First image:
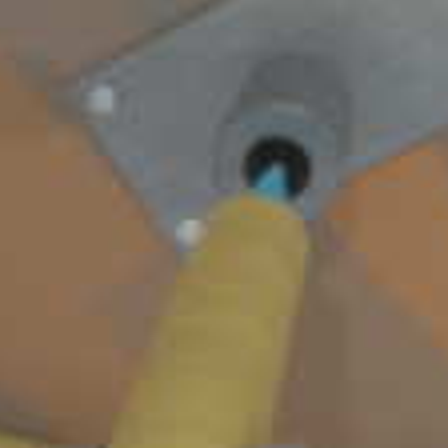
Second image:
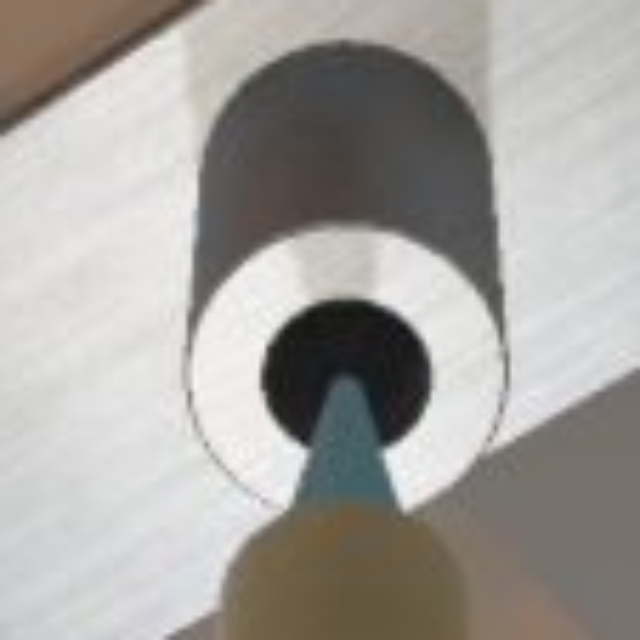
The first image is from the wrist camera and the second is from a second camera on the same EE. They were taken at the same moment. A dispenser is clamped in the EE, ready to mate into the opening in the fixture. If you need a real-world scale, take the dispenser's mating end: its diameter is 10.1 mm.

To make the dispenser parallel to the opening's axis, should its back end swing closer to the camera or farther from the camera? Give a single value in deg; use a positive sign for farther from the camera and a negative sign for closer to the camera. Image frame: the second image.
0
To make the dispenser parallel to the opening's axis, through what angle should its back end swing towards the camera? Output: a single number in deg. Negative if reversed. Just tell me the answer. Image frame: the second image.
0
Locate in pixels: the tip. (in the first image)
(276, 169)
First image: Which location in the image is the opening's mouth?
(277, 168)
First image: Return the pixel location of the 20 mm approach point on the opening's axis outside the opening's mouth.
(261, 218)
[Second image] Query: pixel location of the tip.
(346, 391)
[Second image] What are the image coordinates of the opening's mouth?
(346, 379)
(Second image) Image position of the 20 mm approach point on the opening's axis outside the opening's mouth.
(347, 528)
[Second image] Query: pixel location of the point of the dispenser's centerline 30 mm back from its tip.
(344, 627)
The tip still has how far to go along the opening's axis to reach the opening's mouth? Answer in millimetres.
1.2 mm
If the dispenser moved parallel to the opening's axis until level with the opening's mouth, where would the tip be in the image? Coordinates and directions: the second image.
(346, 383)
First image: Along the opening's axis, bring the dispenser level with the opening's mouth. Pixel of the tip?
(277, 167)
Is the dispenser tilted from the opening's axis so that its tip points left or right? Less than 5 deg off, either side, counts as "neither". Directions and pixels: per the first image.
neither
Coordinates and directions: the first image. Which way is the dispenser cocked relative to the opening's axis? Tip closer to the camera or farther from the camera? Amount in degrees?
0 deg
